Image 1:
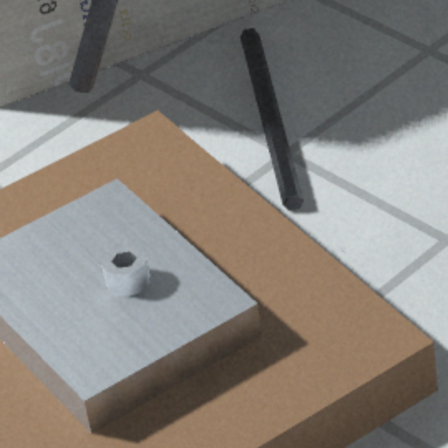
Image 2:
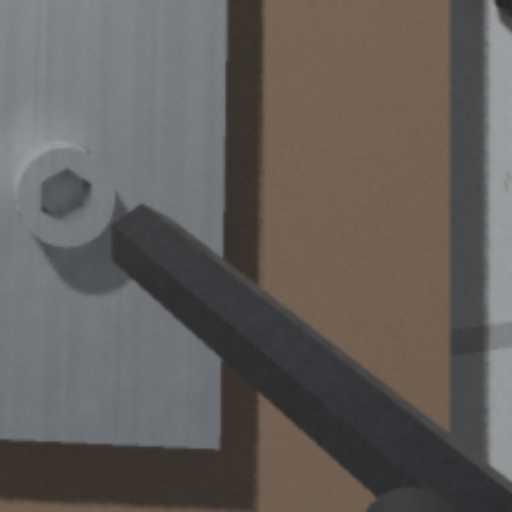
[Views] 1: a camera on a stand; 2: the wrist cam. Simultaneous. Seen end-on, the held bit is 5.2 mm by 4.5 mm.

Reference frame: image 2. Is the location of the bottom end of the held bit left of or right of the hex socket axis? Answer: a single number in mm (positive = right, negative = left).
-0.2
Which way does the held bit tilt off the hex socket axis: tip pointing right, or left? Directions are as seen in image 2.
left
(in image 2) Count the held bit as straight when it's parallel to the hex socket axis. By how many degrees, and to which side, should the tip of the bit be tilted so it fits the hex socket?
17° to the right
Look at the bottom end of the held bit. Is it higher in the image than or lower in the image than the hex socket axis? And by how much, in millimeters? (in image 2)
higher, 3.7 mm
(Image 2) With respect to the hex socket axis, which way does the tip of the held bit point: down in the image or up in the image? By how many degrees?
up, 12 degrees
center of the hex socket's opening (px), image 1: (124, 259)
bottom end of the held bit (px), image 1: (80, 86)
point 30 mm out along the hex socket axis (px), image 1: (103, 153)
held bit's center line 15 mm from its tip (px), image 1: (96, 29)
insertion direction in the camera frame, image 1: [0.04, 0.78, 0.62]
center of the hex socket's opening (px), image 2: (66, 197)
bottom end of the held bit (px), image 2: (138, 237)
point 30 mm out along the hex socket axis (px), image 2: (109, 251)
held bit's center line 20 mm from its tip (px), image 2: (292, 365)
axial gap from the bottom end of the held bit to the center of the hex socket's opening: 45.6 mm
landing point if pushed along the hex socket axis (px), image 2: (64, 159)
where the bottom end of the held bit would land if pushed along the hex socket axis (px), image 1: (113, 252)
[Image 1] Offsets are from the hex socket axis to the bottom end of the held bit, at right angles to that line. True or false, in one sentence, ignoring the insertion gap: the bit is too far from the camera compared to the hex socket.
True, it is too far from the camera.
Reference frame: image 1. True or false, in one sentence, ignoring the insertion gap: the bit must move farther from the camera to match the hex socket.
False, it must not move farther from the camera.
